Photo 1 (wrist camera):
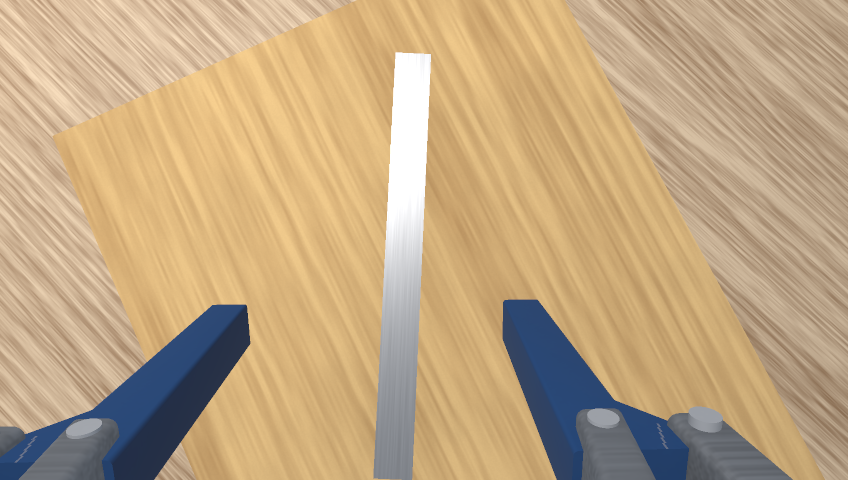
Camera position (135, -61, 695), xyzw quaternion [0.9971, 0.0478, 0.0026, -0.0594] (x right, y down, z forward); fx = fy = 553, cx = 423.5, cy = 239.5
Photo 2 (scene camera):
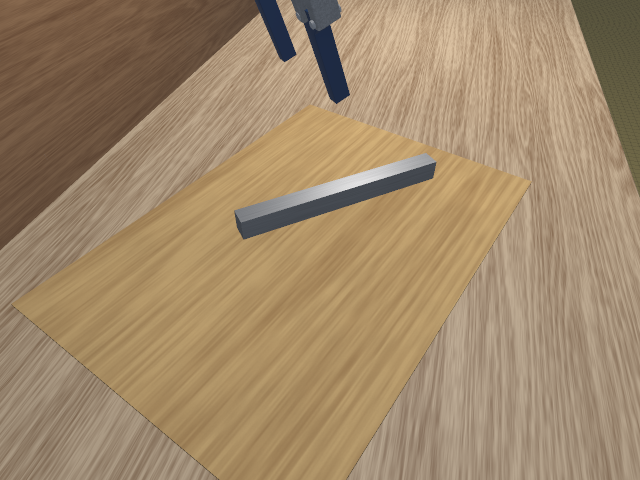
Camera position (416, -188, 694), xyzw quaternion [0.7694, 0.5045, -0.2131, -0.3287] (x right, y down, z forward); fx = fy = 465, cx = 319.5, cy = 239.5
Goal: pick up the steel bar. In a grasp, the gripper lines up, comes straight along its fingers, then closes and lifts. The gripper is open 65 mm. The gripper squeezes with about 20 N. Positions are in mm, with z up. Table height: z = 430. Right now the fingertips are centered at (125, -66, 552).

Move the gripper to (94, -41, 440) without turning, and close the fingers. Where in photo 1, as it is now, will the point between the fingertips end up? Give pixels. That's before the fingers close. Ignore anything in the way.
(334, 253)

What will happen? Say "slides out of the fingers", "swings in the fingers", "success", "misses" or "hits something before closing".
hits something before closing

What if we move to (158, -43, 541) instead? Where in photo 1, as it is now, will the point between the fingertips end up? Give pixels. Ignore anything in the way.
(505, 251)

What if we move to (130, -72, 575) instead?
(391, 356)
